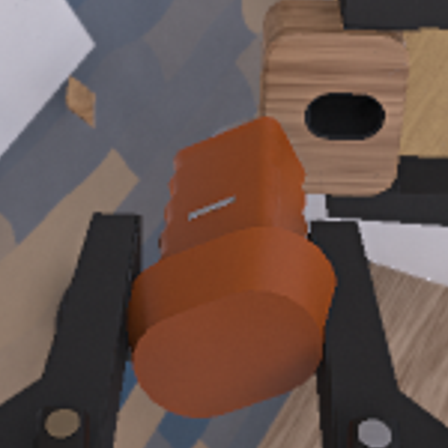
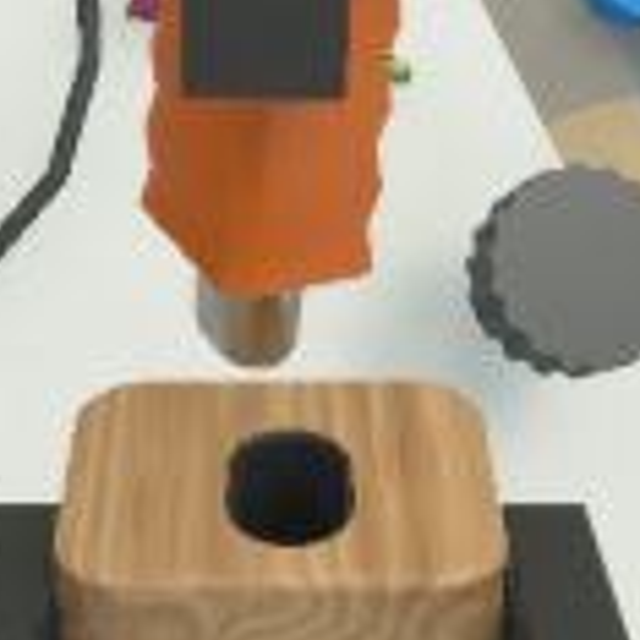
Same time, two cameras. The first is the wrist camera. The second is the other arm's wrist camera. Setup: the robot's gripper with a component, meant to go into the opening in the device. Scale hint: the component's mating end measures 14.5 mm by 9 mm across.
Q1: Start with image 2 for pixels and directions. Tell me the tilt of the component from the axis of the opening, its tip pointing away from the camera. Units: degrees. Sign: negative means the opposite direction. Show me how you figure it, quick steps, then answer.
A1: If it were straight, the component would be seen about 57° from end-on
It's seen about 59° from end-on
Its tail end leans 59 - 57 = 2° farther from the camera, so its tip points closer to the camera
Answer: -2

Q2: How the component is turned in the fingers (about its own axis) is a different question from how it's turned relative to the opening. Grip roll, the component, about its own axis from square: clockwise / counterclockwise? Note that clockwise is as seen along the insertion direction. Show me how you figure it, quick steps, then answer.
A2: Across its tip, its midline runs from (211, 344) to (275, 331)
Square in the fingers, that would run from (207, 335) to (279, 340)
So it's rolled about 28° counterclockwise
Answer: Counterclockwise

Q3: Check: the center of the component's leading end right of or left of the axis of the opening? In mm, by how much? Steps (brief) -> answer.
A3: Tip at (243, 338), opening at (289, 485)
Gap along the axis ≈ 1.9 mm
Pushed straight in, it lands at (243, 353)
Its miss has a component of 44.7 px left
Scale that way ≈ 9.69 px/mm
Offset = 44.7 / 9.69 = 4.6 mm
Answer: Left, 4.6 mm

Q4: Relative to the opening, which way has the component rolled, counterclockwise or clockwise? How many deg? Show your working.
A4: Across its tip, its midline runs from (211, 344) to (275, 331)
Matched to the opening, that would run from (207, 335) to (279, 340)
So it's rolled about 28° counterclockwise
Answer: Counterclockwise, 28 degrees

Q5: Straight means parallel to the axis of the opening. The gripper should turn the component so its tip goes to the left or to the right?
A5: So the tip goes to the right.

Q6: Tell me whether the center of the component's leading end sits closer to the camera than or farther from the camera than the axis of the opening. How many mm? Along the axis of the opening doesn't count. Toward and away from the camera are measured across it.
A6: Farther, 22.7 mm

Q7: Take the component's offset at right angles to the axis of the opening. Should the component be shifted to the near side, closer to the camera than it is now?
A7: Yes

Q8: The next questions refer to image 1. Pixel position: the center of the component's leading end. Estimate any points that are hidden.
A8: (241, 136)

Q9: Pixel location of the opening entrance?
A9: (344, 117)

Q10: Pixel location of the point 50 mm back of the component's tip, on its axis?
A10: (231, 285)

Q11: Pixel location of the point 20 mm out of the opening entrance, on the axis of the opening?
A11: (353, 173)

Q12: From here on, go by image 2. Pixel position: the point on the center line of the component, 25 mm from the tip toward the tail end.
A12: (262, 129)

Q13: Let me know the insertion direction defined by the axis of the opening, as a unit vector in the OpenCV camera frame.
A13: [0.01, 0.92, 0.38]

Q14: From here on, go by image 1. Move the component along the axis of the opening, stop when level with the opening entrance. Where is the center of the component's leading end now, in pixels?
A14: (241, 131)

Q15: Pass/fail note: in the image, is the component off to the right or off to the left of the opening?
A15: Off to the left

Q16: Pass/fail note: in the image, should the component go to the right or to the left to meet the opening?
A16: To the right
